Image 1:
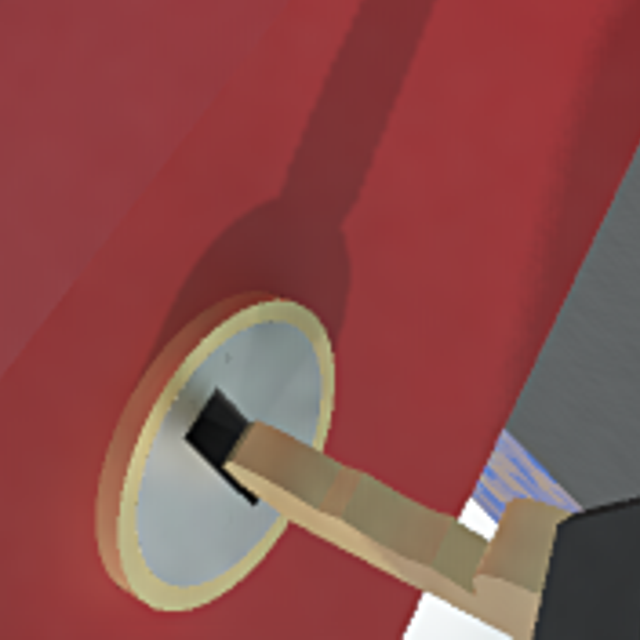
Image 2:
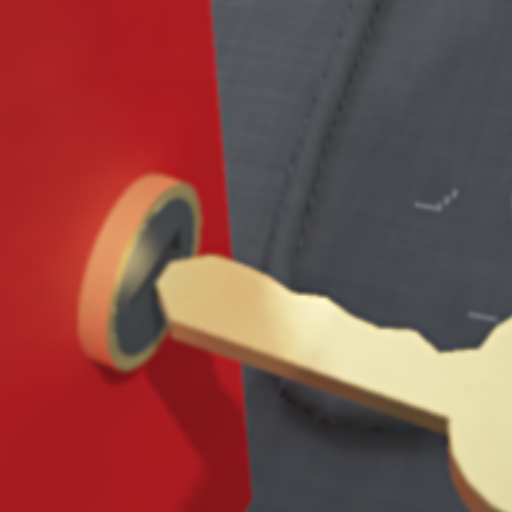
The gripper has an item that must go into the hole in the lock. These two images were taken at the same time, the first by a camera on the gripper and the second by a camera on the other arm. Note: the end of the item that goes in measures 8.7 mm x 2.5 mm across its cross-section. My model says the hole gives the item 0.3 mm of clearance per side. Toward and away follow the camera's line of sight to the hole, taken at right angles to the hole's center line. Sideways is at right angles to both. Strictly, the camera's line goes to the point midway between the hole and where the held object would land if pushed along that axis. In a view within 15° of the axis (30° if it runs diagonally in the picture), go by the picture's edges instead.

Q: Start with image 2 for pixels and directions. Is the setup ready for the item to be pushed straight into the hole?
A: Yes. It's lined up and straight, so guide it straight in.
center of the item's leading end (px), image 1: (245, 454)
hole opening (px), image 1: (234, 447)
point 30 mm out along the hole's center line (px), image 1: (536, 602)
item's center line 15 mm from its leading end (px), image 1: (384, 524)
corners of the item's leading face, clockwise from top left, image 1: (248, 424), (267, 443), (242, 484), (223, 465)
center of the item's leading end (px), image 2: (164, 282)
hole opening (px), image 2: (155, 276)
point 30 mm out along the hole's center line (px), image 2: (477, 386)
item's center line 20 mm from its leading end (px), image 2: (375, 354)
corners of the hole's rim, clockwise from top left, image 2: (178, 228), (181, 251), (131, 326), (127, 302)
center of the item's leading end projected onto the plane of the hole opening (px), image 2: (153, 278)
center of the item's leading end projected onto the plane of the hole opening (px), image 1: (236, 449)
